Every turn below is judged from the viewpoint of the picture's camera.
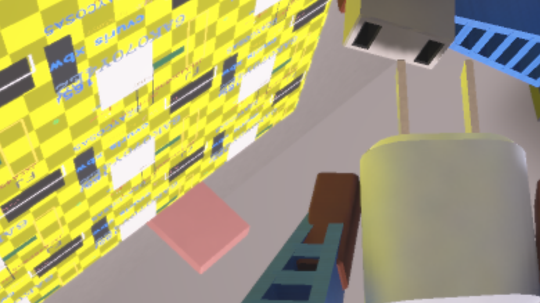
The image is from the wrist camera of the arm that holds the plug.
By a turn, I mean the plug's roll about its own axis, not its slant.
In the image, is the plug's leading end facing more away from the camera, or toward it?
Away

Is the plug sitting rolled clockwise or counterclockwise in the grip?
Clockwise

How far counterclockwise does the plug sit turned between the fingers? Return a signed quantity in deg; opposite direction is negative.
-9
